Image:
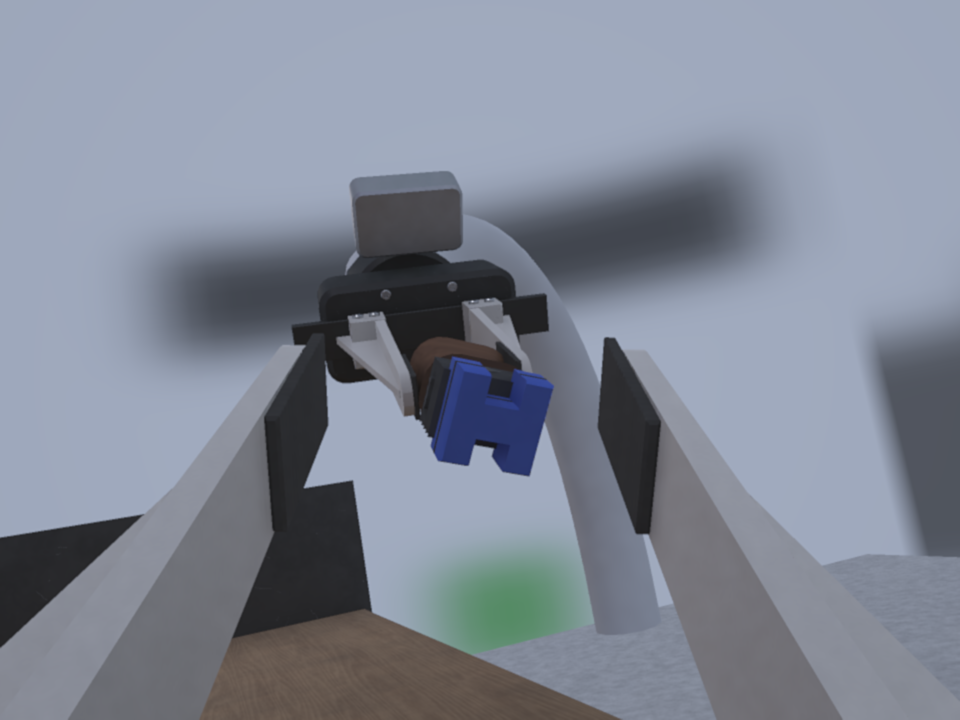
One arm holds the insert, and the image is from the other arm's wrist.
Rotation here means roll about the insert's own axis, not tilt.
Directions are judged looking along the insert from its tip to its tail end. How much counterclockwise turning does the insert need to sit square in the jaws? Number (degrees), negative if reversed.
+19.6
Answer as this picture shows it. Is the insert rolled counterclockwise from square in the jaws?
No
